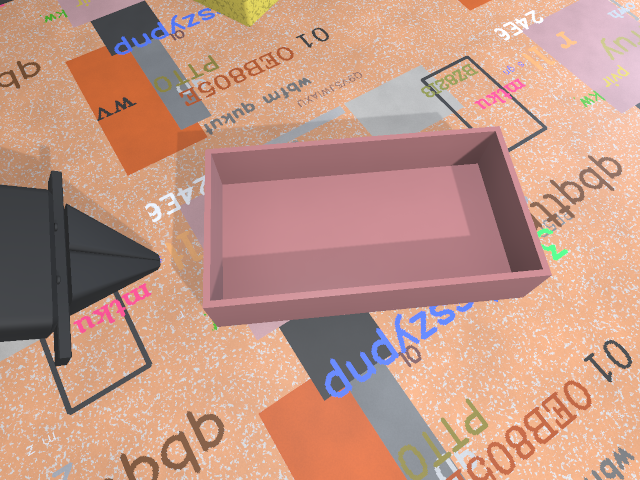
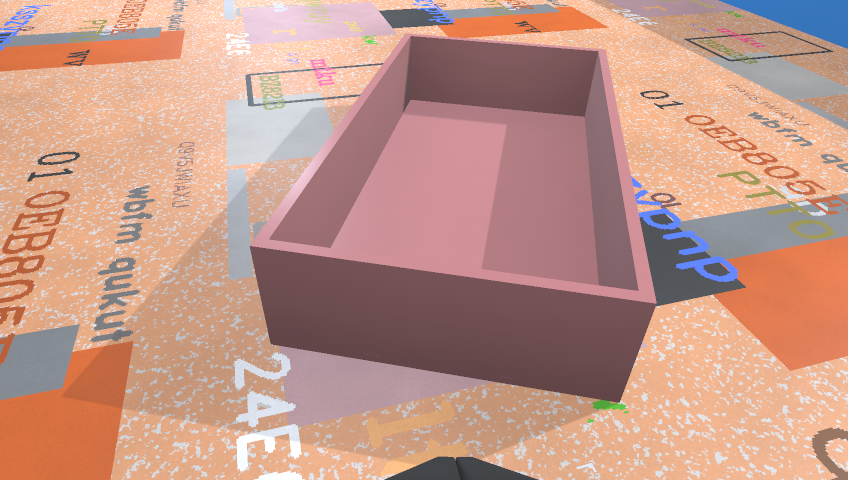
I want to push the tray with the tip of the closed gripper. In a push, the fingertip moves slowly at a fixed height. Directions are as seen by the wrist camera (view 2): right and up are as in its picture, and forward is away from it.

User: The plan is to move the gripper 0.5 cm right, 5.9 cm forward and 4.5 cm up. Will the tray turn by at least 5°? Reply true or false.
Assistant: false

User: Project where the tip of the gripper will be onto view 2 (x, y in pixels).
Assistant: (458, 270)

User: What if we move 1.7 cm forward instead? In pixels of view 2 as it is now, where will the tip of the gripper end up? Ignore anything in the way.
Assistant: (451, 441)

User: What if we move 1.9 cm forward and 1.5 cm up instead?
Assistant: (451, 384)

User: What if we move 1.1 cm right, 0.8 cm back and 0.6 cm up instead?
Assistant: (504, 454)

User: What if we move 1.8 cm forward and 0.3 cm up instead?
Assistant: (451, 430)

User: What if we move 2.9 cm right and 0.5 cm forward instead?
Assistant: (566, 459)
